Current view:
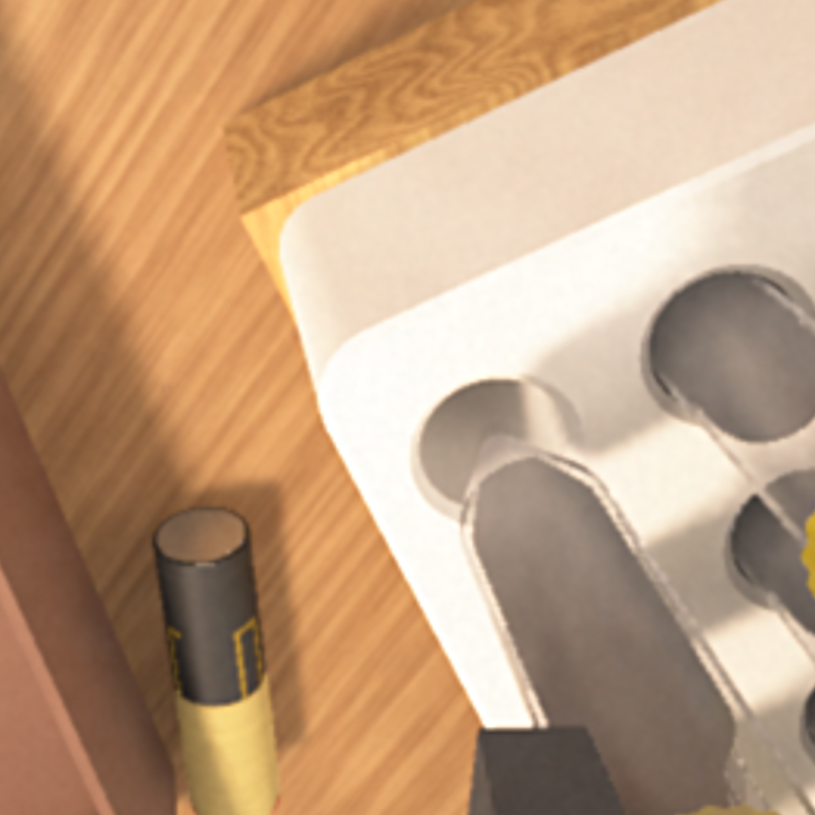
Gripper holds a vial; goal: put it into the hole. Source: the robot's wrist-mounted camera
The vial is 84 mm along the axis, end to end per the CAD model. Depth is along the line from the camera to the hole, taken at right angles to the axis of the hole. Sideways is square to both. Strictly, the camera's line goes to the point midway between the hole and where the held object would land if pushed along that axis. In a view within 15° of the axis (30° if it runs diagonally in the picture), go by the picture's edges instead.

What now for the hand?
It's lined up and straight, so slide it straight in.
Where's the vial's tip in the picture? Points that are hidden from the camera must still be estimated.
(498, 450)
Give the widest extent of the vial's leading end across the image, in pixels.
36
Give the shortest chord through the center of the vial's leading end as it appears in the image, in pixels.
31
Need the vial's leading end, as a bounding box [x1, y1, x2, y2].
[480, 434, 515, 465]
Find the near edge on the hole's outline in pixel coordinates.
(465, 392)
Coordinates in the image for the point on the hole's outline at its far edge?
(526, 509)
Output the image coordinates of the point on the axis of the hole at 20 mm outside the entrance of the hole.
(548, 552)
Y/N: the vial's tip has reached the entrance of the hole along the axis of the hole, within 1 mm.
Yes
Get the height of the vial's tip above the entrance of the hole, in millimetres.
0
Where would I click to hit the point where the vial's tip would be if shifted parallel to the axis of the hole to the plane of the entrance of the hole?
(497, 449)
